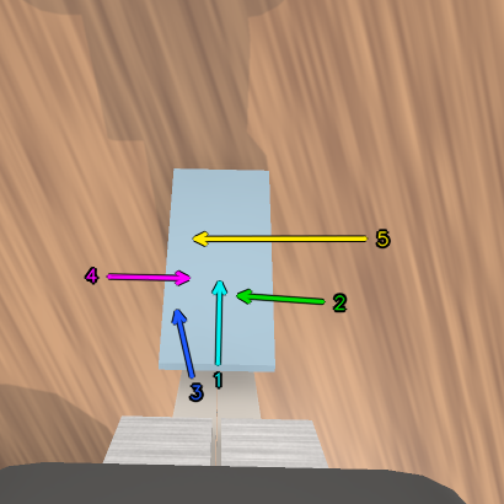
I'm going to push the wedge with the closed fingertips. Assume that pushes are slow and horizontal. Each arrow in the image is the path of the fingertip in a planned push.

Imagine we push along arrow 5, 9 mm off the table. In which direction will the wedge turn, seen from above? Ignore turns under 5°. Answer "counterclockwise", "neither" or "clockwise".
counterclockwise

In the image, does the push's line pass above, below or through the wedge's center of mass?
Above it

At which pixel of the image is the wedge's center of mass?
(219, 277)

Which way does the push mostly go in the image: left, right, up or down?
left

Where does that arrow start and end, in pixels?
From (365, 238) to (195, 238)
